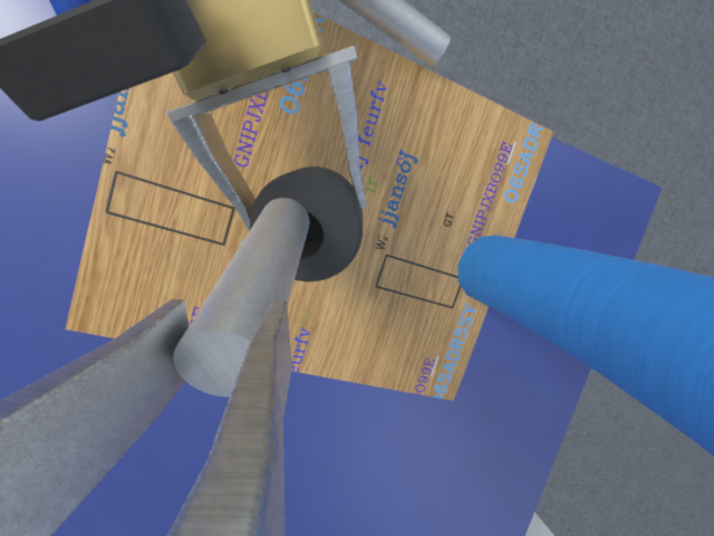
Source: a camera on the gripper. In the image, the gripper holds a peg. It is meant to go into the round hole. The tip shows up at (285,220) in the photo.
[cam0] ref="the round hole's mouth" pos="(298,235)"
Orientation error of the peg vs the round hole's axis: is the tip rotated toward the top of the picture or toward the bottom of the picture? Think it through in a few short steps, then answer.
Tip at (285,220)
50 mm back along its center line: (264,269)
If it were straight, that would be at (257,248)
The difference has a component of 21.6 px toward the bottom of the picture
At about 2.43 px/mm, that's 21.6 / 2.43 = 8.9 mm
Its tail end leans asin(8.9 / 50) = 10° that way, so its tip points toward the top of the picture
Final answer: Up

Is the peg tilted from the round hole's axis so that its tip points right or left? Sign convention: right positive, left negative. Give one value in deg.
-2

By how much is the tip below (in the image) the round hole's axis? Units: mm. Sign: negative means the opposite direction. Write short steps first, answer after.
Tip at (285,220), round hole at (298,235)
Gap along the axis ≈ 9.7 mm
Pushed straight in, it lands at (289,217)
Its miss has a component of 18.2 px toward the top of the picture
Scale that way ≈ 1.76 px/mm
Offset = 18.2 / 1.76 = 10.3 mm
Final answer: -10.3

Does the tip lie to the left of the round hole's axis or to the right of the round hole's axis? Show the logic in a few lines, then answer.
Tip at (285,220), round hole at (298,235)
Gap along the axis ≈ 9.7 mm
Pushed straight in, it lands at (289,217)
Its miss has a component of 7.6 px left
Scale that way ≈ 1.78 px/mm
Offset = 7.6 / 1.78 = 4.3 mm
Final answer: Left

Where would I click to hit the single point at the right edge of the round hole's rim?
(323,235)

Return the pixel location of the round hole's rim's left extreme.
(273,235)

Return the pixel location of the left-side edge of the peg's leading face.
(261,221)

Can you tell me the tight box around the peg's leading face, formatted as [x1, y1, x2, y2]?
[261, 198, 309, 242]

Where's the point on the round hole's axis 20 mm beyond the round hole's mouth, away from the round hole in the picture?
(291,245)

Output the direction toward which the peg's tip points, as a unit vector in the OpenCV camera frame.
[-0.01, -0.51, 0.86]
